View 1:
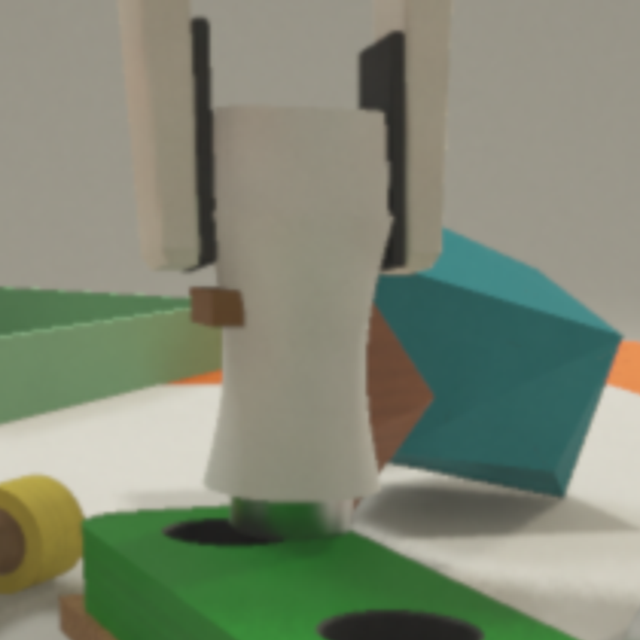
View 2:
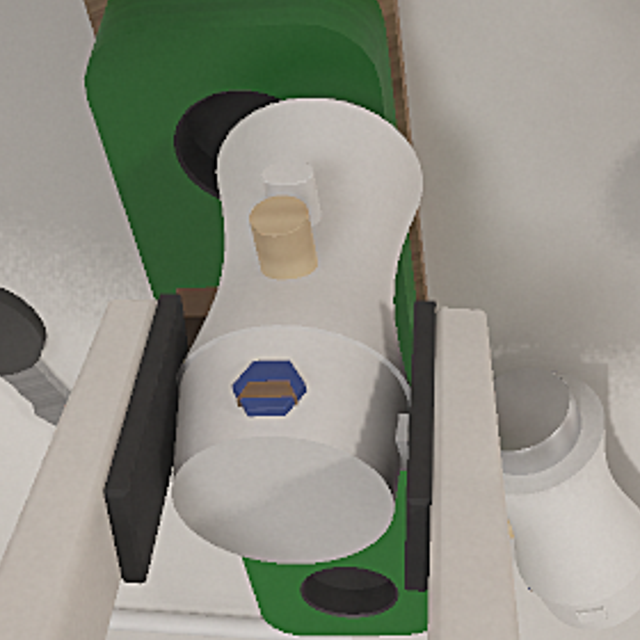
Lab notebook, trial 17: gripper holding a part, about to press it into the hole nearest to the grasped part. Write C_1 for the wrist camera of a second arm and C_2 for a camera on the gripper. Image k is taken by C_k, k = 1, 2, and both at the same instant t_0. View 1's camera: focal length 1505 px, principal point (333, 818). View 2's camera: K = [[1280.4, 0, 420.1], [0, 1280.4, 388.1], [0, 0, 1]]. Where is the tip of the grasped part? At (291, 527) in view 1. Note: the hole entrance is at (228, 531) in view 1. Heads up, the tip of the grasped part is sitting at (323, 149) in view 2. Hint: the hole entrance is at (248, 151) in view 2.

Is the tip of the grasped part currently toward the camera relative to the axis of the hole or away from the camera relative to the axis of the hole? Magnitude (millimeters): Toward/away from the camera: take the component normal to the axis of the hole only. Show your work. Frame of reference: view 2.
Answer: View 2: leading end at (323, 149), hole at (248, 151)
View 1: leading end at (291, 527), hole at (228, 531)
Let g be the gap along the axis, d the offset away from view 2's camera, and s the offset to the right in view 2
s ≈ 10.0 mm
In view 2 it looks -2.2 mm out along the axis: 0.65 g + 0.76 d - 0.03 s = -2.2
In view 1 it looks 0.8 mm out along the axis: 0.98 g - 0.21 d + 0.02 s = 0.8
Solving: g = 0.1 mm, d = -2.6 mm
So: toward, 2.6 mm
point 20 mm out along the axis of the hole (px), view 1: (229, 396)
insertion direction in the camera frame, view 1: [-0.03, 0.92, 0.39]
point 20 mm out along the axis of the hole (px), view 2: (231, 253)
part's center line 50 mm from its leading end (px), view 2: (290, 441)
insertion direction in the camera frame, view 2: [0.03, -0.77, 0.64]
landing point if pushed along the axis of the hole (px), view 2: (323, 149)
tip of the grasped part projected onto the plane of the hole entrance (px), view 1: (291, 528)
